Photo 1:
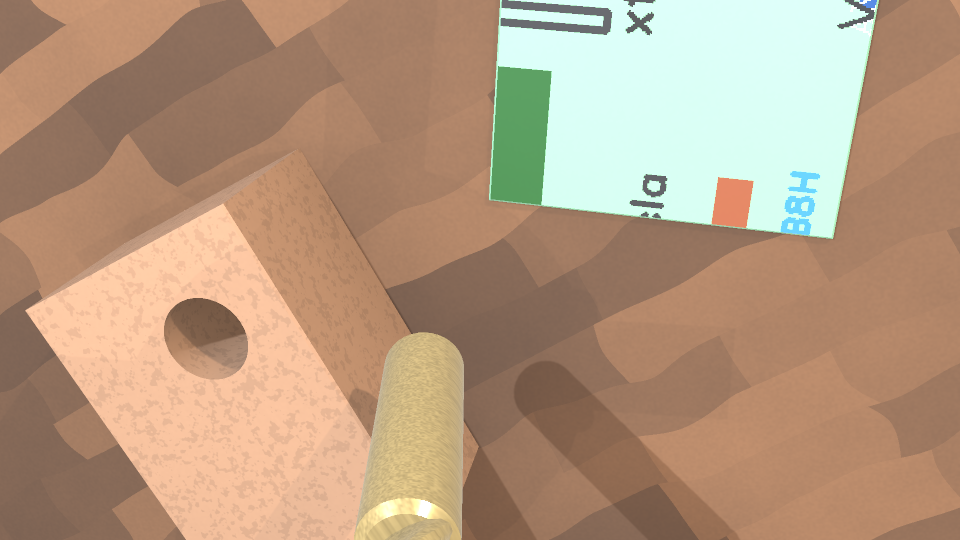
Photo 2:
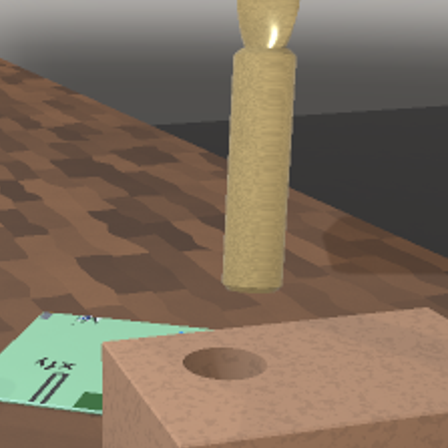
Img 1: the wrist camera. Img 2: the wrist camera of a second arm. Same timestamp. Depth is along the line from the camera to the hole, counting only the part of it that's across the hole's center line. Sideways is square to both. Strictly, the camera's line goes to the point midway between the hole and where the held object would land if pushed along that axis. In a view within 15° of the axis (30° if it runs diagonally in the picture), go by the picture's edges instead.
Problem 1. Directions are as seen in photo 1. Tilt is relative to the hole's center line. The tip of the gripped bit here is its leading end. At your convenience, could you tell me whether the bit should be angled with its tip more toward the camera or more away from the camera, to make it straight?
Toward
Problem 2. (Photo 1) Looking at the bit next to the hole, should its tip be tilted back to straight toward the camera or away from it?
Its tip should be tilted back toward the camera.
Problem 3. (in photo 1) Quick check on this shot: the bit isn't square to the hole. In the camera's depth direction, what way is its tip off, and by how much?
Away from the camera, 8°
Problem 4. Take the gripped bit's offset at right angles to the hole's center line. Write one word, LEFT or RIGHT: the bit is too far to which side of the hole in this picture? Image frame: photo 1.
RIGHT
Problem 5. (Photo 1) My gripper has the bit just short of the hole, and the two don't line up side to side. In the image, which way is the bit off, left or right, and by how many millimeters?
Right, 30.5 mm
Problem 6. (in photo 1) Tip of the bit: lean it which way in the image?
Right
